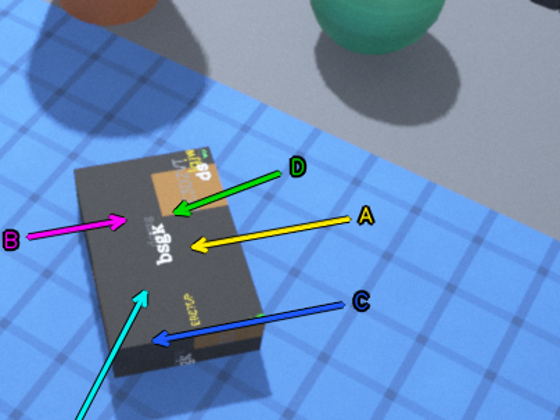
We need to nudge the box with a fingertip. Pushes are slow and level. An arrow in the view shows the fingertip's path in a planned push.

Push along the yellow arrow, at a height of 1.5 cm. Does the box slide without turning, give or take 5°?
Yes.
